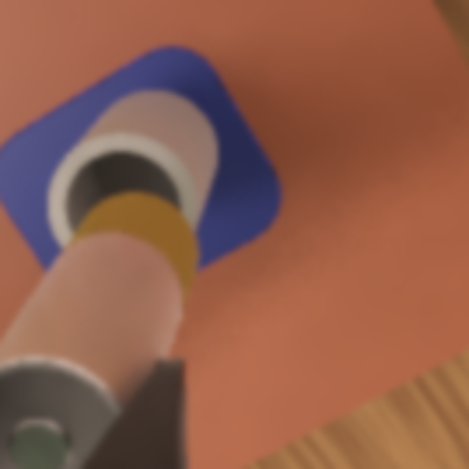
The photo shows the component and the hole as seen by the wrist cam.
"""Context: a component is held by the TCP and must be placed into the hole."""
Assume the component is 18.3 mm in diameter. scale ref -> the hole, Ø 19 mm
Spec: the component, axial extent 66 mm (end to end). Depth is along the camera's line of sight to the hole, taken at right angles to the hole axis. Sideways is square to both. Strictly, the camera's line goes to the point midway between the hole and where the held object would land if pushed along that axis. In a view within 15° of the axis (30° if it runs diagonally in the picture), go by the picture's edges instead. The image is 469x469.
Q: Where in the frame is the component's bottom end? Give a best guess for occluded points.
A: [137, 252]

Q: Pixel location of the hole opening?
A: [122, 208]

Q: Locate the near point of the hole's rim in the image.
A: [148, 157]

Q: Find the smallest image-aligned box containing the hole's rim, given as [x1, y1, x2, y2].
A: [65, 150, 180, 264]

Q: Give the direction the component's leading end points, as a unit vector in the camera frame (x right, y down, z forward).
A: [-0.03, -0.38, 0.93]

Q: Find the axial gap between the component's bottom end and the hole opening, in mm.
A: 19 mm

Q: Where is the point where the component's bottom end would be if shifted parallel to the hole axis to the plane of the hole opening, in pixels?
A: [153, 217]

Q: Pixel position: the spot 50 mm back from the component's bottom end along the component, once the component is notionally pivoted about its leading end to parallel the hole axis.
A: [78, 384]

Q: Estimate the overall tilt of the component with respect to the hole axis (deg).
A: 1 degree

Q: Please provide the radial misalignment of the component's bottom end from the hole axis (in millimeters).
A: 5 mm
